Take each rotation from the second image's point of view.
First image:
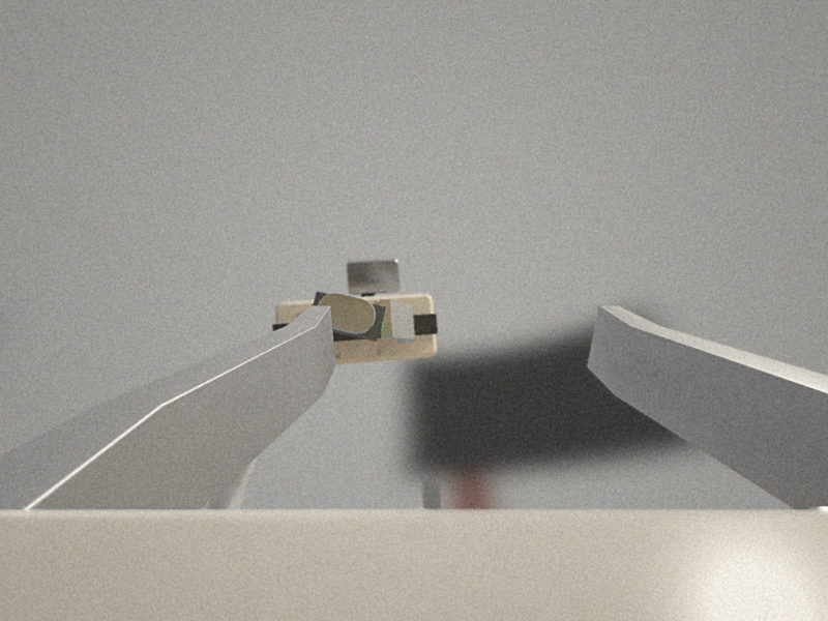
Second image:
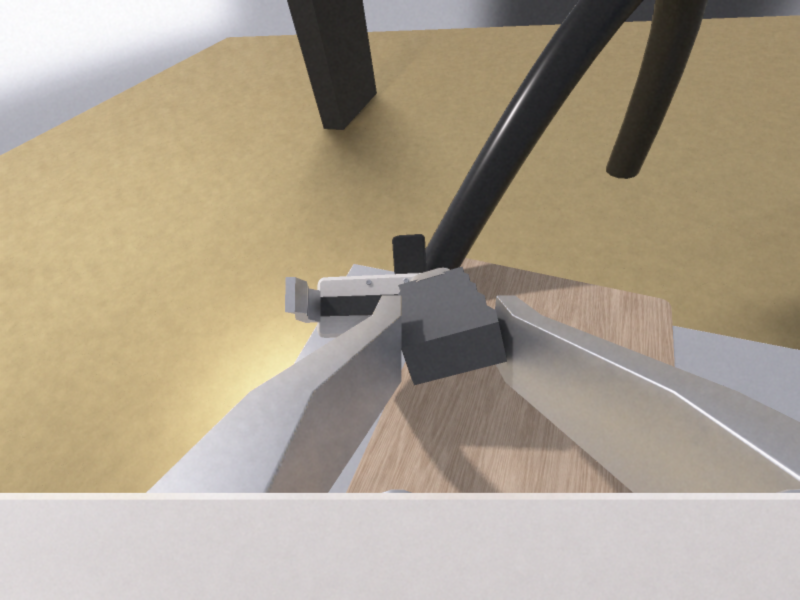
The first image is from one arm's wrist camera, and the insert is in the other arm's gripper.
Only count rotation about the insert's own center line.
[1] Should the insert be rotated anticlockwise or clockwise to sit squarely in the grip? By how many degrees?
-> 17° clockwise
